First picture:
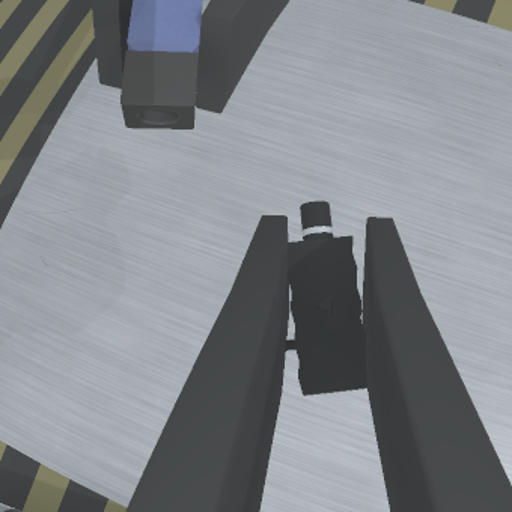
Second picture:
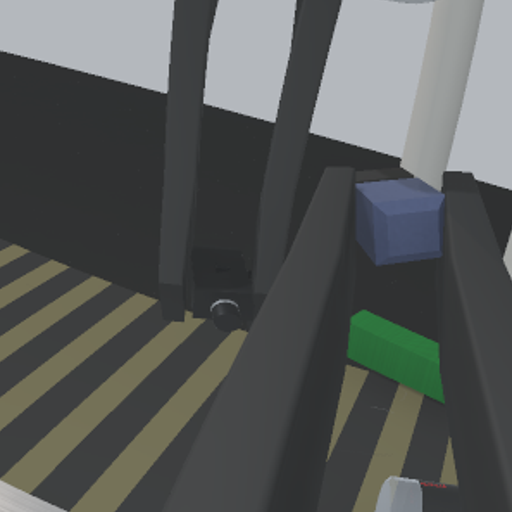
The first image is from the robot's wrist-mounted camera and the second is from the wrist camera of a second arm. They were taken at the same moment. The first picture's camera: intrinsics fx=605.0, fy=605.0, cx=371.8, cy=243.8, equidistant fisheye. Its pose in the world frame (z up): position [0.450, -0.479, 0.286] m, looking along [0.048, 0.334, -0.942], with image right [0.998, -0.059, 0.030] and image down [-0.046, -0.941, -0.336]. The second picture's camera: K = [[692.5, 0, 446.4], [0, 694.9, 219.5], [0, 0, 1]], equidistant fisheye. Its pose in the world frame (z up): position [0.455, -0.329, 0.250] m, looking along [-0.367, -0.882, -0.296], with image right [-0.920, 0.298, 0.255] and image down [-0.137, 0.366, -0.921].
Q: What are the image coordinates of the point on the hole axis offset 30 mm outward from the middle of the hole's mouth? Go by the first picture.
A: [152, 338]

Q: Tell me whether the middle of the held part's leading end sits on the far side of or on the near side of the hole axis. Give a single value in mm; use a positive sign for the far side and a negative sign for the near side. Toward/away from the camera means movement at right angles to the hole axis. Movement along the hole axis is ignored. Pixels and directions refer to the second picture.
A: +13

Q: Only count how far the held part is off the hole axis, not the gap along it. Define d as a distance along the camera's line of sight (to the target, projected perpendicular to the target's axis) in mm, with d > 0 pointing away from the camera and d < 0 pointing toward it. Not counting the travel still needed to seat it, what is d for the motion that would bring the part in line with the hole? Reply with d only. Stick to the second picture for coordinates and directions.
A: -13

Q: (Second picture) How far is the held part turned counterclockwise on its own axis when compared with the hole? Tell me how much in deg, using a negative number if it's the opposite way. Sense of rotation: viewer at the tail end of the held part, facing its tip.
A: +12.5

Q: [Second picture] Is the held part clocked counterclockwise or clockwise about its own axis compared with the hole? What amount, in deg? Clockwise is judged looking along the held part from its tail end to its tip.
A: counterclockwise, 12.5°

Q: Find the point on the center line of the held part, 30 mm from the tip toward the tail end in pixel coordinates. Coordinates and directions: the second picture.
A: [214, 261]

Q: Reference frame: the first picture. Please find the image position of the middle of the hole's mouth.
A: [158, 117]

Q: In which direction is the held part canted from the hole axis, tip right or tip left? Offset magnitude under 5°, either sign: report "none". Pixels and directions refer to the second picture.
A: none

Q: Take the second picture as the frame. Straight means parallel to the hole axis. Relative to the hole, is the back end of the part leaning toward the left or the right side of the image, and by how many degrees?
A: Toward the left side, 1.9 degrees

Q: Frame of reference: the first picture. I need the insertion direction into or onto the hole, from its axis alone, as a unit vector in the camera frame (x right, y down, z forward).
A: [-0.05, -0.98, 0.21]

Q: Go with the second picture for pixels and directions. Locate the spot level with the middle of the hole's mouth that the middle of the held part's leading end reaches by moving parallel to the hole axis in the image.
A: [229, 336]

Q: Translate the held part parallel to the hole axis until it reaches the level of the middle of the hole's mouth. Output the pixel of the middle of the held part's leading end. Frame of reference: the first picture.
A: [313, 172]

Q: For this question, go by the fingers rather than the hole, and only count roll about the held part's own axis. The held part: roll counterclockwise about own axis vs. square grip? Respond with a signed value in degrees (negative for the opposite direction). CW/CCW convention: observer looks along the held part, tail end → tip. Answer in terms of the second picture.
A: +0.4

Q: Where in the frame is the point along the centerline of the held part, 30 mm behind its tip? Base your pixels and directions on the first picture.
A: [334, 377]

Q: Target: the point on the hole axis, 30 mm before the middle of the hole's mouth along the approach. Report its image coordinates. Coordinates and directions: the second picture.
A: [339, 165]

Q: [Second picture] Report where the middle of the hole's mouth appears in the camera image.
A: [372, 195]

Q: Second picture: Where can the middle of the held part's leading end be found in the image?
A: [227, 322]

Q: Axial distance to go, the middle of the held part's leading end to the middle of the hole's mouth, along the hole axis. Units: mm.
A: 6 mm

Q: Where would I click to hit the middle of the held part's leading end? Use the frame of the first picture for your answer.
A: [314, 204]

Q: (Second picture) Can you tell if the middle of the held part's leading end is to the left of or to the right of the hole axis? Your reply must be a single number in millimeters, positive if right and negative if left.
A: -31

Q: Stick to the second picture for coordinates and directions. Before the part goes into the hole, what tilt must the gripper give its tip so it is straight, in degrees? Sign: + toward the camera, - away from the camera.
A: +4.9°

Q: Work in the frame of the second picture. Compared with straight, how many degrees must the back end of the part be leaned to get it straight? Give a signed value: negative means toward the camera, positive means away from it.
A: +4.9°

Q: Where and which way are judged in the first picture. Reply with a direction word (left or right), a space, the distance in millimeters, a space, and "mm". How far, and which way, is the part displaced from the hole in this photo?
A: right 24 mm

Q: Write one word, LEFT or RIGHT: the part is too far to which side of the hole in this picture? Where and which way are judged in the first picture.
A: RIGHT
